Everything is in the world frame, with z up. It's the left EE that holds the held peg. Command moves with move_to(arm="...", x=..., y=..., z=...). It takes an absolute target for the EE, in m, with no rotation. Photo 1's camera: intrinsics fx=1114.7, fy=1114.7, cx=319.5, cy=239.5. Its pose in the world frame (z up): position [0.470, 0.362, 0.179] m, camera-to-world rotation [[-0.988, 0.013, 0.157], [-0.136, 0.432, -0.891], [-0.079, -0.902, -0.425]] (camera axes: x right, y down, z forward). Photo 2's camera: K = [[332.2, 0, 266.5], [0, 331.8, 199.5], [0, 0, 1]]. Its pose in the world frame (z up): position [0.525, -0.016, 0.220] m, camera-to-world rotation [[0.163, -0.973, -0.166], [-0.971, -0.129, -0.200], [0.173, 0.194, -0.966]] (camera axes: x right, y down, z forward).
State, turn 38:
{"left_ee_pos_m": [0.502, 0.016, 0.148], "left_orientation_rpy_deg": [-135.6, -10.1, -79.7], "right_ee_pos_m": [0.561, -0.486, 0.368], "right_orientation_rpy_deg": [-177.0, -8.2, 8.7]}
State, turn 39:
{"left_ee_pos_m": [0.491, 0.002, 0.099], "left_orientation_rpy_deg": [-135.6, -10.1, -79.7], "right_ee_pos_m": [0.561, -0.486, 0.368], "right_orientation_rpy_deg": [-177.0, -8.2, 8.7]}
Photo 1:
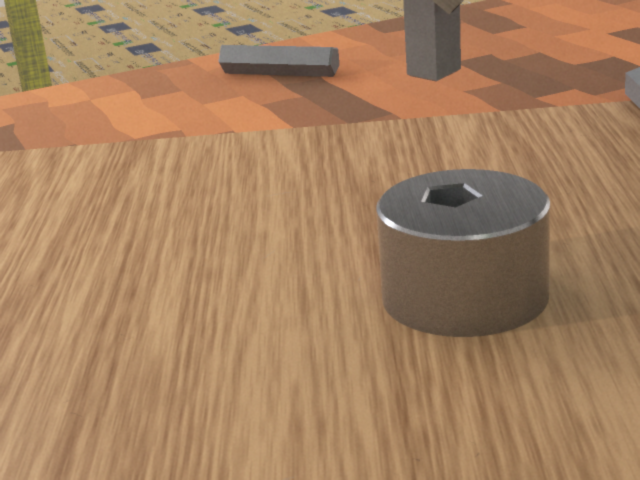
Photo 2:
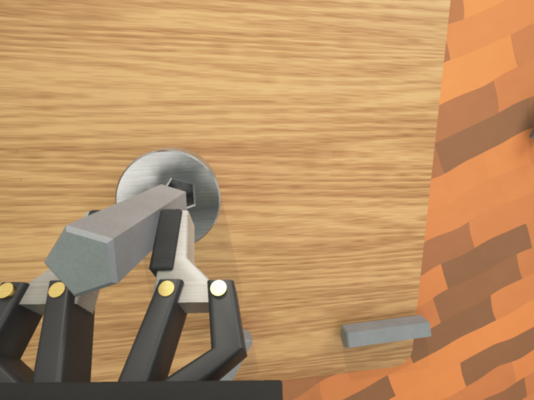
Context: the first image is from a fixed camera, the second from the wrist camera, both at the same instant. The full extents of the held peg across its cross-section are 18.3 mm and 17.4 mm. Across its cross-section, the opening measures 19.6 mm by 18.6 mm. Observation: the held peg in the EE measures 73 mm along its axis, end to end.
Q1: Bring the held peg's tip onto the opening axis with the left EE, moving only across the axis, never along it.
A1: move_to(arm="left", x=0.486, y=0.001, z=0.099)

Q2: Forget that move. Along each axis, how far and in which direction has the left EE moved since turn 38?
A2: [-0.011, -0.014, -0.049]

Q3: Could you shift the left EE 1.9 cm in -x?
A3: move_to(arm="left", x=0.472, y=0.002, z=0.099)
